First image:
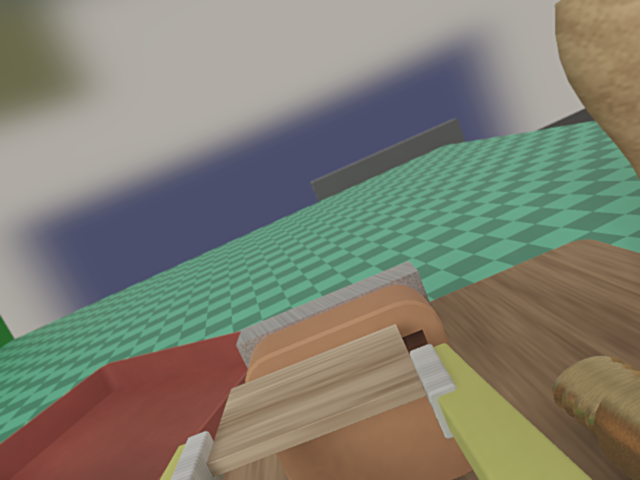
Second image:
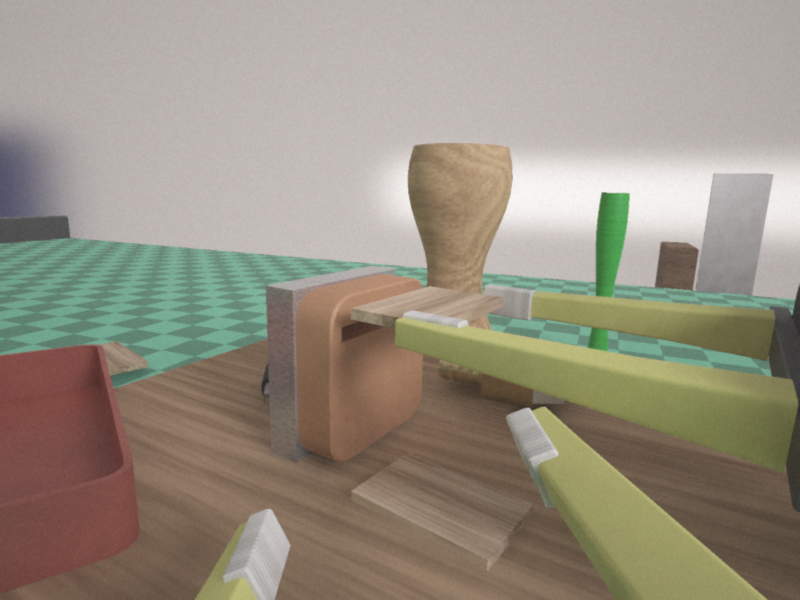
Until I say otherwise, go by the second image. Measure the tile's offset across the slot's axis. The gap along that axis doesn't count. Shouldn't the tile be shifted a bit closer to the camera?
No

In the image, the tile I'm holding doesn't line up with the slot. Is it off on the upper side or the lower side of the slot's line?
upper

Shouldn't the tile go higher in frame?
No

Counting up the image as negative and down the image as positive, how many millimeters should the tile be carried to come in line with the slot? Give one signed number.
+8.8 mm
